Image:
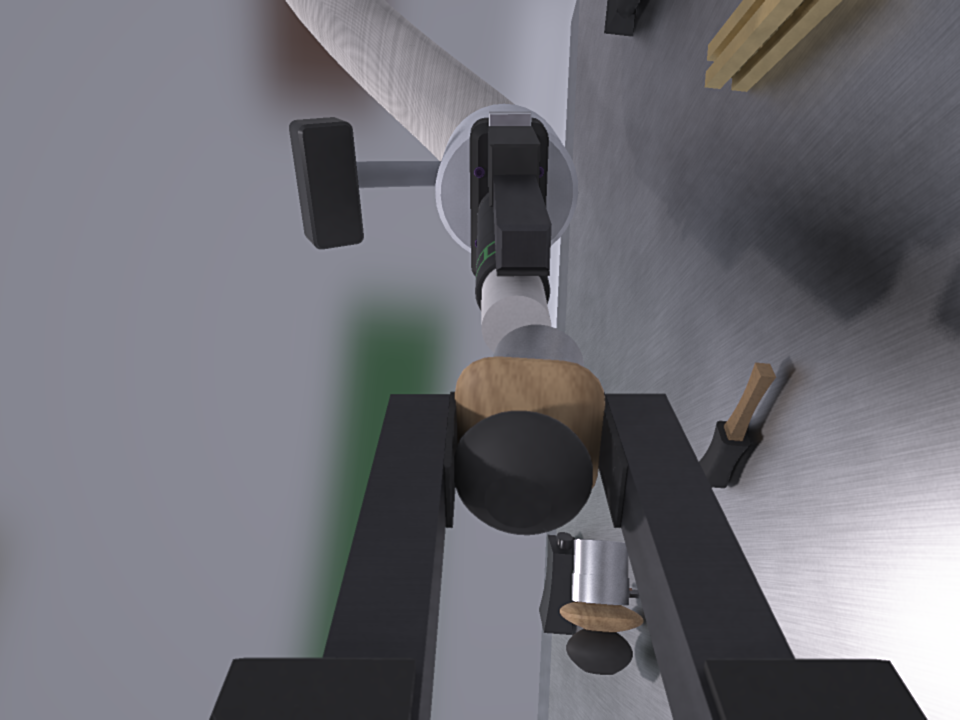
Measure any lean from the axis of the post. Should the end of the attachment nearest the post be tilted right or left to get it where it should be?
left

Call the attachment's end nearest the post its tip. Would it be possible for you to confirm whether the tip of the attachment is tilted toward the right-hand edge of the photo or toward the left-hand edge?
It is tilted toward the right-hand edge.

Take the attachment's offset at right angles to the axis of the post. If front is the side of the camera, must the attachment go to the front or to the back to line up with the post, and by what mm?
To the front, 5 mm.

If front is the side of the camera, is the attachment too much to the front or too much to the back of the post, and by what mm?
Too much to the back, 5 mm.

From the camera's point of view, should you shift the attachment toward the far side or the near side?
The near side

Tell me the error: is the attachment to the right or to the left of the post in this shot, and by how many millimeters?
To the right, 5 millimeters

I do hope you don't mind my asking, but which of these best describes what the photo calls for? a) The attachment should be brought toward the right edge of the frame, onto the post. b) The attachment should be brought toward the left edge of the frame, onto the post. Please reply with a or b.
b
